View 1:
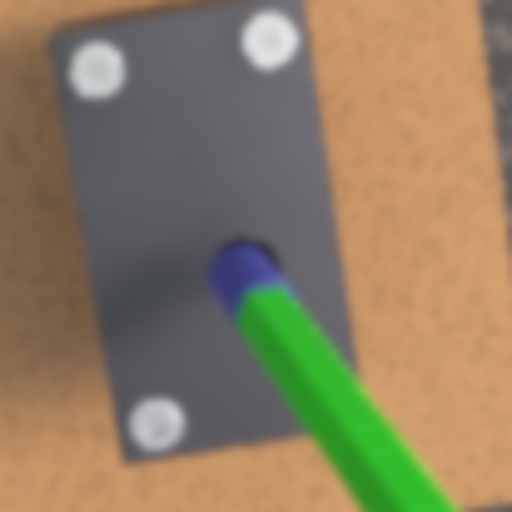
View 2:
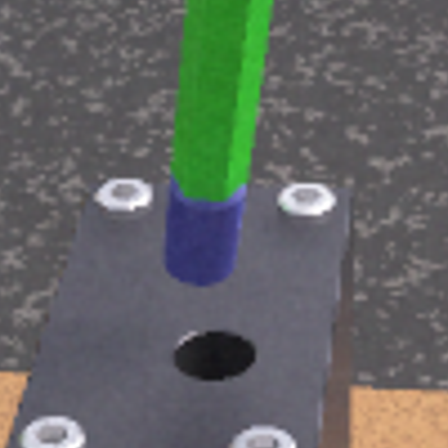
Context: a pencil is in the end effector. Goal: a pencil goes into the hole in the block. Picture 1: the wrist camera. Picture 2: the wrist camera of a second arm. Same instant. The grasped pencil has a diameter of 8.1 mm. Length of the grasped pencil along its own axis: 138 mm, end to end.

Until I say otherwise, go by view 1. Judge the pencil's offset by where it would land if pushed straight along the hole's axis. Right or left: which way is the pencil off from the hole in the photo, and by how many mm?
Left, 2 mm
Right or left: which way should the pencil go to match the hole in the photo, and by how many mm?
Right, 2 mm
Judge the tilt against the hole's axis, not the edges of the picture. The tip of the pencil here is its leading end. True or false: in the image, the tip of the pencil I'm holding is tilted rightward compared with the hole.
False
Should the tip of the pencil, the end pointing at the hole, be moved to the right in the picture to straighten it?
Yes
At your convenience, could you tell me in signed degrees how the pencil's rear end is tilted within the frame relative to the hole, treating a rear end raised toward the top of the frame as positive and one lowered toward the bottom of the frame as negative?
-11°
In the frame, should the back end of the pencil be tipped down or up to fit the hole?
up
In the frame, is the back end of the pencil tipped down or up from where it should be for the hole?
down
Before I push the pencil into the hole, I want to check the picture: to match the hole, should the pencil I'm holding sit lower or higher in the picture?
lower
